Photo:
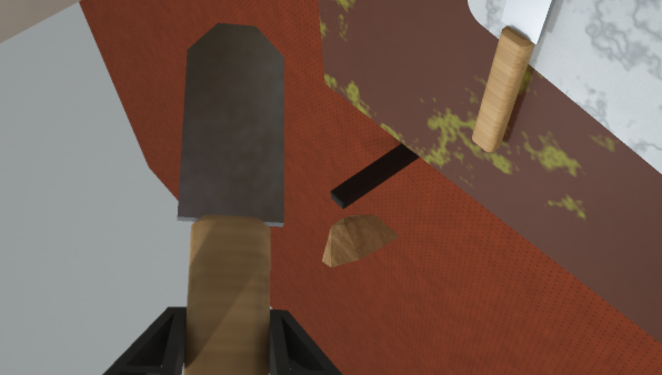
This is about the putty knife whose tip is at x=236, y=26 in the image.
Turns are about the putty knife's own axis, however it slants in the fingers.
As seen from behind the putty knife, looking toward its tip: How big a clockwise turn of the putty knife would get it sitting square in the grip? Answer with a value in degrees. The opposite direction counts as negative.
-4
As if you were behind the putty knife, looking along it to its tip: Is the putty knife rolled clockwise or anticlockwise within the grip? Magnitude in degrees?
Clockwise, 4°
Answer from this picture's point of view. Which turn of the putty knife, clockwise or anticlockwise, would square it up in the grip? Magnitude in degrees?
Anticlockwise, 4°
